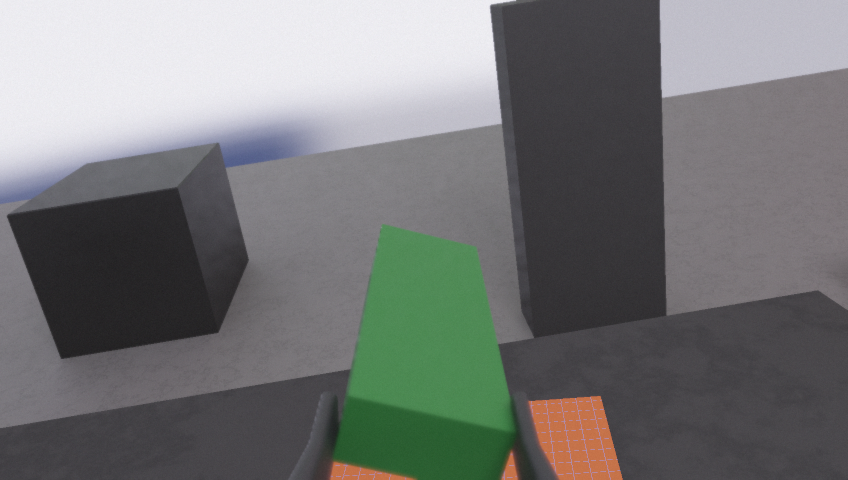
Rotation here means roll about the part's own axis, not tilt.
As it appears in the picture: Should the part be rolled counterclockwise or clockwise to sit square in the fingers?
Counterclockwise

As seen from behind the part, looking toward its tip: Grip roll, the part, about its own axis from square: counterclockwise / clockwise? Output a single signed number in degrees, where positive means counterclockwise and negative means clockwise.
-14

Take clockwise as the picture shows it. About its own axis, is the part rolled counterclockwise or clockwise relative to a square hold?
Clockwise

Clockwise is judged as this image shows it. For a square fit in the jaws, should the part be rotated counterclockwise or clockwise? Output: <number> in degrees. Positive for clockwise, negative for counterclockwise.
-14
